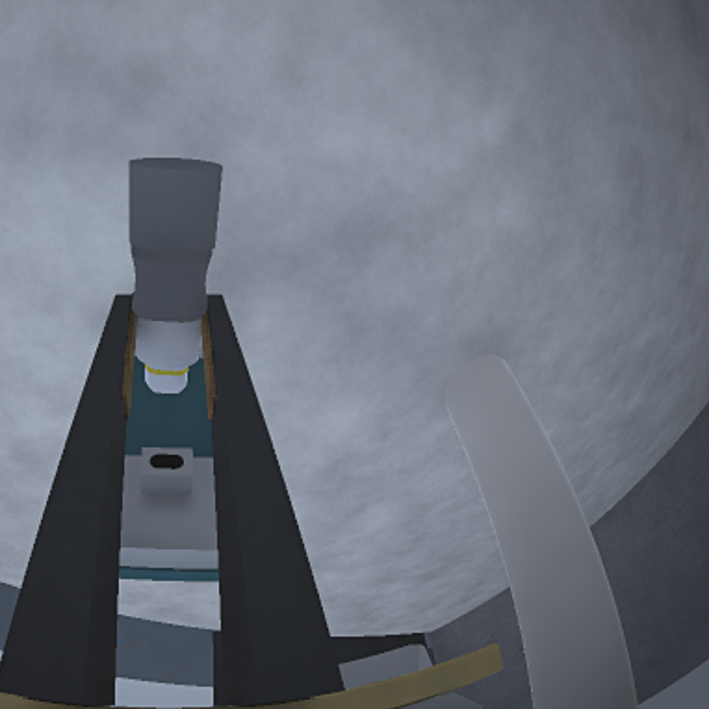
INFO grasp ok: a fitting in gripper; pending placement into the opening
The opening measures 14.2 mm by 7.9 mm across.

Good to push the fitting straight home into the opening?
Not yet. Tilt the fitting's rear end 5° to the far side, pivoting on its tip. Shift the fitting 0.19 cm to the far side. Then slide it straight in.
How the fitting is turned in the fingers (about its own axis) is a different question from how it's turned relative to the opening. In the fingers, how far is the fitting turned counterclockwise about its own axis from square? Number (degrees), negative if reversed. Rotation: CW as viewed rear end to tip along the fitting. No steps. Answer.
-3
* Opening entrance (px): [166, 461]
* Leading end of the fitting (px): [166, 386]
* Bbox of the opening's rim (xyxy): [149, 454, 183, 469]
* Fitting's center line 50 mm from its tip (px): [171, 258]
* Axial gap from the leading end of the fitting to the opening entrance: 4.31 cm
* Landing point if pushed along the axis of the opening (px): [166, 465]
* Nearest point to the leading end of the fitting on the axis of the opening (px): [166, 383]
